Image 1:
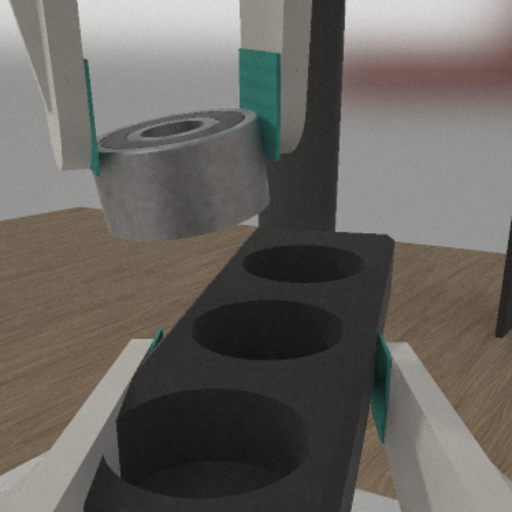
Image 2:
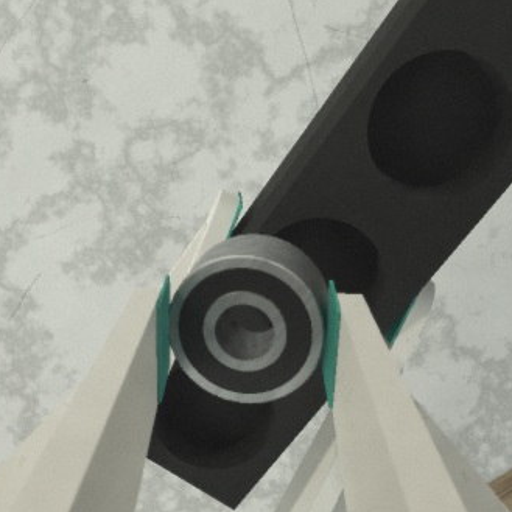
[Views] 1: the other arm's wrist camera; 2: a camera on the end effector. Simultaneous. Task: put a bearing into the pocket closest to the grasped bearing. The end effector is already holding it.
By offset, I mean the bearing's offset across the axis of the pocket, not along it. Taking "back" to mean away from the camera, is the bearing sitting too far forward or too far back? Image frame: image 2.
too far forward

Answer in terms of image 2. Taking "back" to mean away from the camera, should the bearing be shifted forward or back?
back

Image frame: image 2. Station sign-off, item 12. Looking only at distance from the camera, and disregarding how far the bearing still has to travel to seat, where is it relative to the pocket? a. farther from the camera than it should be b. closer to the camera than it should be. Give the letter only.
b

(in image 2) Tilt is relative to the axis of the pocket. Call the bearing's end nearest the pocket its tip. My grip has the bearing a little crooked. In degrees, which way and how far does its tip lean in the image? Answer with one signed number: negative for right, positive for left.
-8.5°

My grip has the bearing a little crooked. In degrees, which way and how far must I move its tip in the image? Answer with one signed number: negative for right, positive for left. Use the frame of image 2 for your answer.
8.5°

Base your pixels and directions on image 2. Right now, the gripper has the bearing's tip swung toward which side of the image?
Right

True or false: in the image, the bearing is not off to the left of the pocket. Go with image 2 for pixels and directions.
False

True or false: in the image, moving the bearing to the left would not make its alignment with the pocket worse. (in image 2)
False
